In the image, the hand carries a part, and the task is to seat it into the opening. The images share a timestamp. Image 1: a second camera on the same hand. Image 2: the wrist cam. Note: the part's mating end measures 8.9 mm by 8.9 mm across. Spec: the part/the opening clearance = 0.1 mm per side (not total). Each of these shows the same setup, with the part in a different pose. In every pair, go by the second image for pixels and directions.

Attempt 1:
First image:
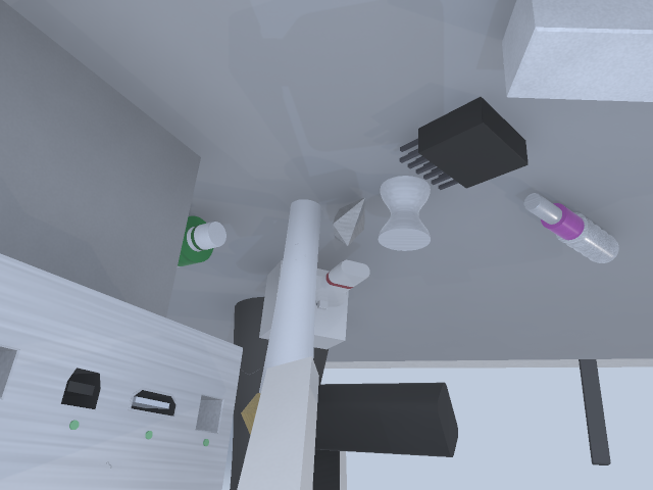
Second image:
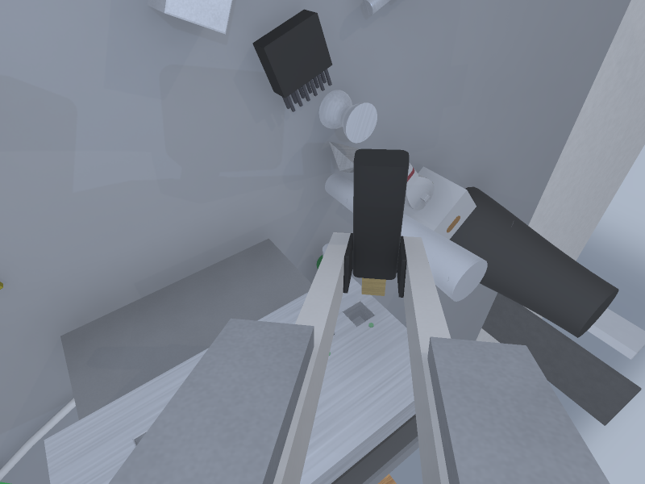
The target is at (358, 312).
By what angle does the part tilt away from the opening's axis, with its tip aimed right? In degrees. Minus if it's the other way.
0

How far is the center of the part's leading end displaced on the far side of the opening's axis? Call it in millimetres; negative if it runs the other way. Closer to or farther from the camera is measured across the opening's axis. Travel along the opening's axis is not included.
5.9
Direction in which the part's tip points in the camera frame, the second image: [0.05, 0.75, 0.66]

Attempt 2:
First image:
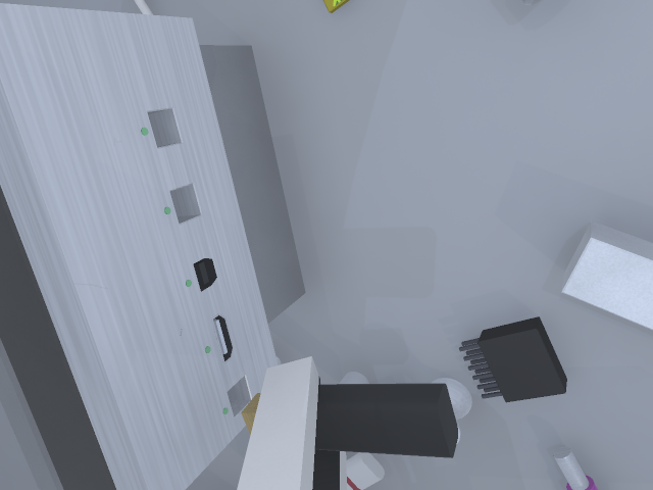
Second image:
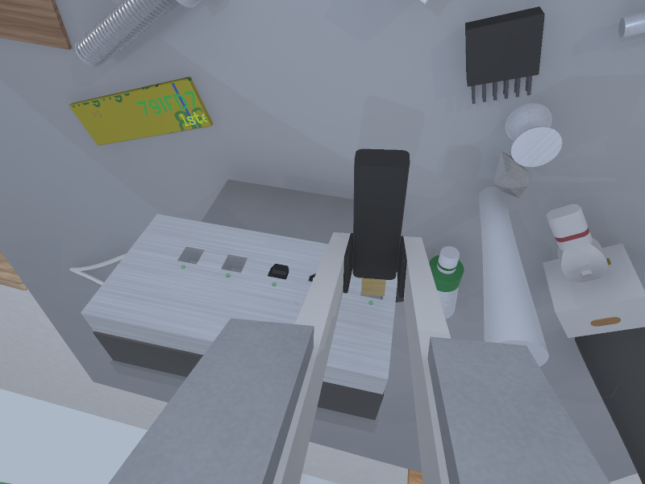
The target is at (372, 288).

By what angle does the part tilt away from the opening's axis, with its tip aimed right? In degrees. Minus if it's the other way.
5

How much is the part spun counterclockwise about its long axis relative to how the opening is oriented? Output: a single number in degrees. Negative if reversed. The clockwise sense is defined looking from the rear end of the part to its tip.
4

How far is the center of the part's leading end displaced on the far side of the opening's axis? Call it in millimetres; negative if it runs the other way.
-7.9
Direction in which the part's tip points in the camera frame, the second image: [0.04, 0.74, 0.67]

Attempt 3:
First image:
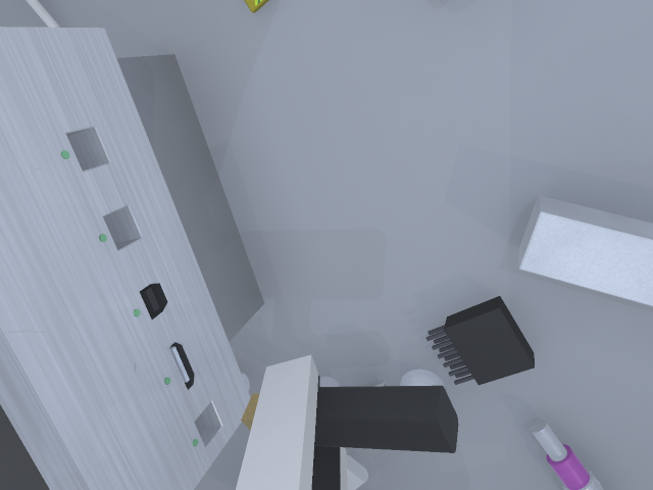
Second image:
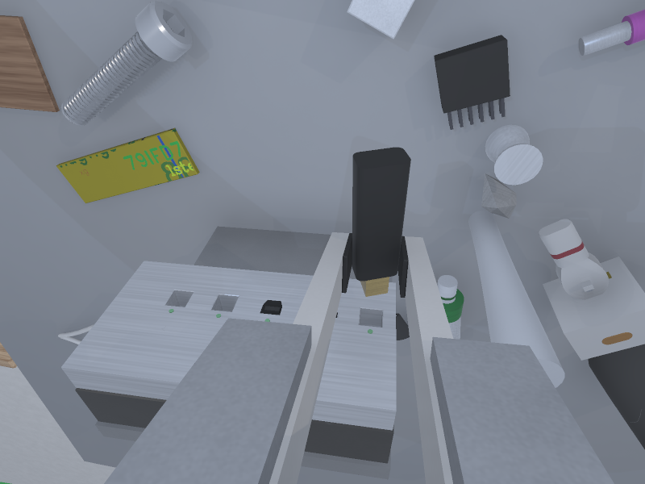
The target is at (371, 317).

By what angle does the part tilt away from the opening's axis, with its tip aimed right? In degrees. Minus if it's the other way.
1

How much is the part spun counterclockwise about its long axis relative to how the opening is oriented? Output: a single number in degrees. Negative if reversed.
19

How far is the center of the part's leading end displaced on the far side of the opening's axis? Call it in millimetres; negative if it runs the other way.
3.6
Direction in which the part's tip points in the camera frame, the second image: [0.05, 0.75, 0.66]
